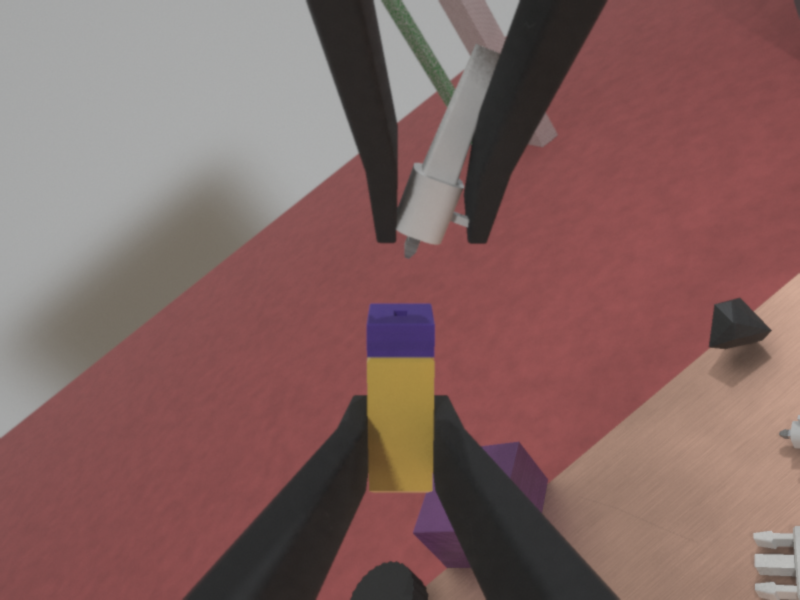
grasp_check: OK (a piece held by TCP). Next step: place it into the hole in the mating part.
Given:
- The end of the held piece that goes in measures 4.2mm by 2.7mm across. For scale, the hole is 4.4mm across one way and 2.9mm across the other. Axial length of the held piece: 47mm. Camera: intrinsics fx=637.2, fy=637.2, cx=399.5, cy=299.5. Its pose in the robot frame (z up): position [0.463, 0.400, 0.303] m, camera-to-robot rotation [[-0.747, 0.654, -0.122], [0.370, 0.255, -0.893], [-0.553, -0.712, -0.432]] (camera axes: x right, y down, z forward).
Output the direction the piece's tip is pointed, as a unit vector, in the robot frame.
[0.77, -0.26, -0.59]

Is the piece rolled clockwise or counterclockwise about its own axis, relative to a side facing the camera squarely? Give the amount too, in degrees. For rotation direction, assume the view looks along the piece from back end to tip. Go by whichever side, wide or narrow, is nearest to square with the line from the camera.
counterclockwise, 8 degrees

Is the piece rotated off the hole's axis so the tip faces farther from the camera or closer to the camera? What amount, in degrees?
farther, 8 degrees

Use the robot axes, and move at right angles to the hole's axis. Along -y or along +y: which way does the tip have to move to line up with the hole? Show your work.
Move right ≈ -1.3 mm, along [-0.74, 0.38, -0.55]
Move farther from the camera ≈ -3.1 mm, along [-0.30, -0.93, -0.22]
y: -1.3 × 0.38 + -3.1 × -0.93 = 2.4 mm
=> +y

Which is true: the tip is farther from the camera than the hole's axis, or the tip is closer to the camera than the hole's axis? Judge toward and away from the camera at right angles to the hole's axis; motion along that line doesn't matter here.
farther

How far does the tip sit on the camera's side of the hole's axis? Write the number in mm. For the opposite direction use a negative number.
-3.1

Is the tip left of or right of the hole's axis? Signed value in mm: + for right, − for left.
+1.3

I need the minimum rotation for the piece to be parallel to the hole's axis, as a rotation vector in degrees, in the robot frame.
[12, 16, 9]

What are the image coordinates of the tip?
(406, 256)

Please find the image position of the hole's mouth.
(400, 312)

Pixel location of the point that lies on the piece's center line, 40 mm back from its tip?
(474, 85)

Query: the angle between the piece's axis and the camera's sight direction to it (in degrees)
71 degrees

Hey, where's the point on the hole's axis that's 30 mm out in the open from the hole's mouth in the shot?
(400, 181)

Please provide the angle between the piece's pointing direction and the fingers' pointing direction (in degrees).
37 degrees

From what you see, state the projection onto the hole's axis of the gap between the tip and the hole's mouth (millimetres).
12.5 mm

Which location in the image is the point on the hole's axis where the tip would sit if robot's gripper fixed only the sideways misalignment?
(400, 259)

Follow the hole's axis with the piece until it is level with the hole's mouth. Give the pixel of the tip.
(406, 308)
